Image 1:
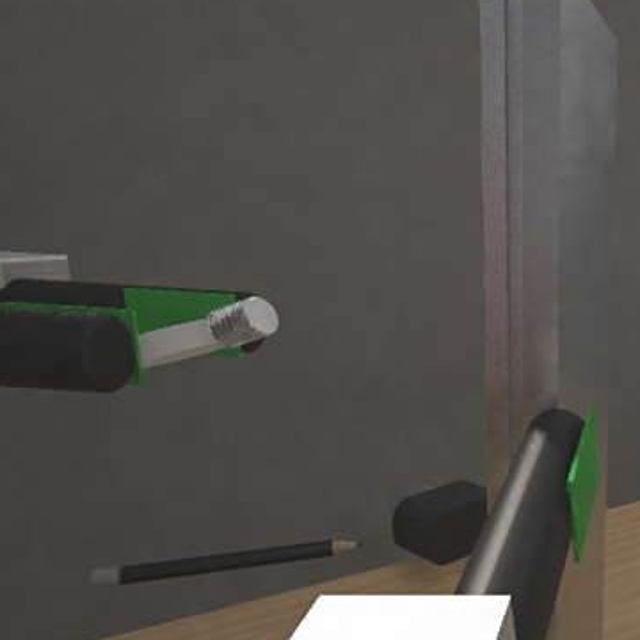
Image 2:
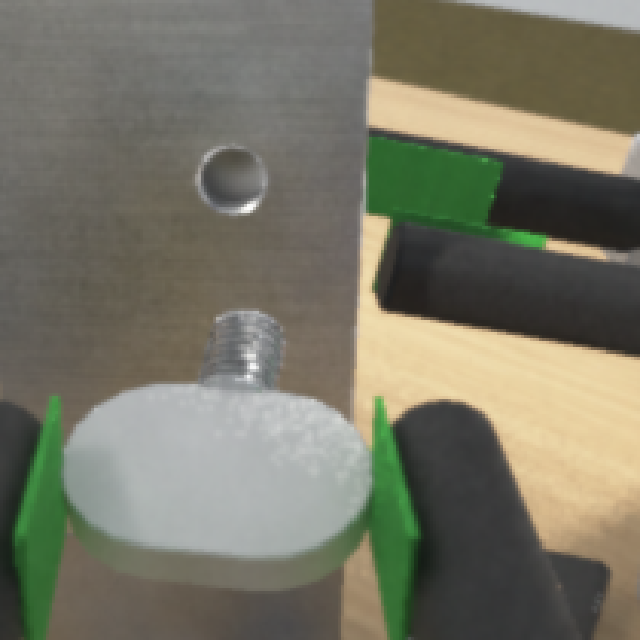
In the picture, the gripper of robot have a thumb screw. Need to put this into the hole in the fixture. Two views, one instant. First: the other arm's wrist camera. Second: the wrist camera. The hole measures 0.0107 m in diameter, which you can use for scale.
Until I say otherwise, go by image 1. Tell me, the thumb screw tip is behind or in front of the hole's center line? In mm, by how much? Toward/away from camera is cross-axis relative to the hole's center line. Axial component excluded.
In front, 4.6 mm

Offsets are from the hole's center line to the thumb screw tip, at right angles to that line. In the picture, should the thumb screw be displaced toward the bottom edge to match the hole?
No

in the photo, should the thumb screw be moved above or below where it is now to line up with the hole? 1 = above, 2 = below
1

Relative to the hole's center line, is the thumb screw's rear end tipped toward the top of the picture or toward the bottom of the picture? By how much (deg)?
Down, 18.9 degrees

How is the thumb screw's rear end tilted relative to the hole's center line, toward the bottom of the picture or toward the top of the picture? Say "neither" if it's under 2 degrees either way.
Down

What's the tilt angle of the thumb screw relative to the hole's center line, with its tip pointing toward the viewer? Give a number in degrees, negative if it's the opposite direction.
10.1

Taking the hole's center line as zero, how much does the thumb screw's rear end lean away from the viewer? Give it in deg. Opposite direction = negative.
10.1

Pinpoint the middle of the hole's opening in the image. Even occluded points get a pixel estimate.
(515, 320)

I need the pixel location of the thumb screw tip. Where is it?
(262, 315)

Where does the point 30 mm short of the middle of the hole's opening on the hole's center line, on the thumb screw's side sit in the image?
(396, 313)

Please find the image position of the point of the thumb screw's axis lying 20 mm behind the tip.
(199, 337)

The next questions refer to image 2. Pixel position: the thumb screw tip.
(248, 336)

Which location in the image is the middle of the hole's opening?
(232, 180)

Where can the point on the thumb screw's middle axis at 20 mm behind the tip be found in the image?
(223, 453)

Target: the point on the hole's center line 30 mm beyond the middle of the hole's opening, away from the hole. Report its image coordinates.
(222, 239)

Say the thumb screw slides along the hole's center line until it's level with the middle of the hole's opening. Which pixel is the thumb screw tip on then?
(261, 191)

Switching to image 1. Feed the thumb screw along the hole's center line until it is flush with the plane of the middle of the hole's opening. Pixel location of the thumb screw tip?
(508, 331)
